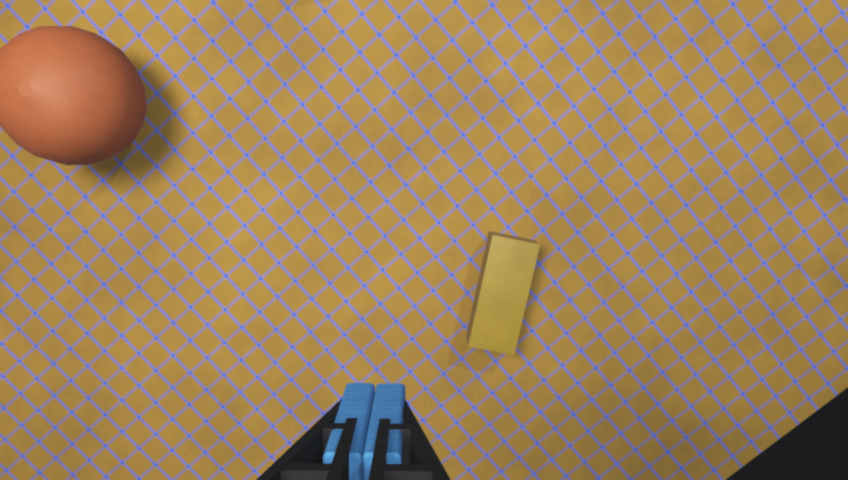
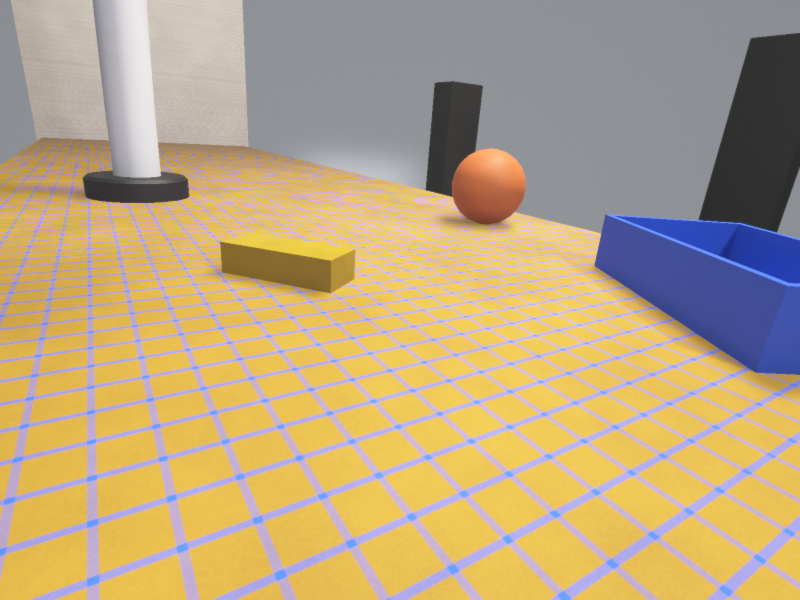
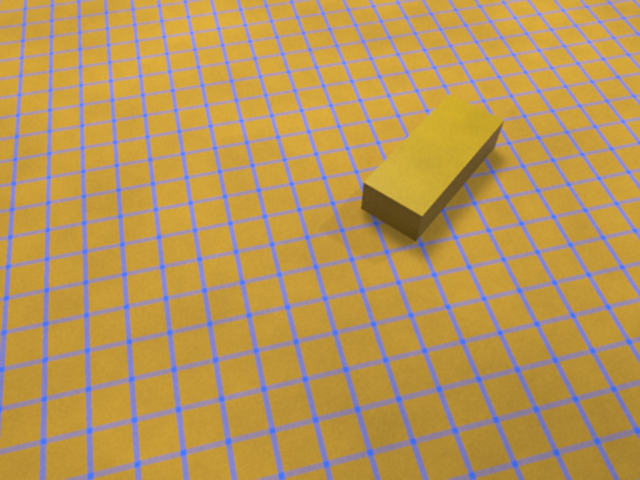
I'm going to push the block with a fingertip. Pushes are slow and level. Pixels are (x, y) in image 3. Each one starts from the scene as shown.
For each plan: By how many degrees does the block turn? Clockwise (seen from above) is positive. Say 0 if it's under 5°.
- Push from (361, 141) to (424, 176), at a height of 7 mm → -29
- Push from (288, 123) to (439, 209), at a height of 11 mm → -47
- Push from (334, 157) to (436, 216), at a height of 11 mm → -47
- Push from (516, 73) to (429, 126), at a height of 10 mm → -16
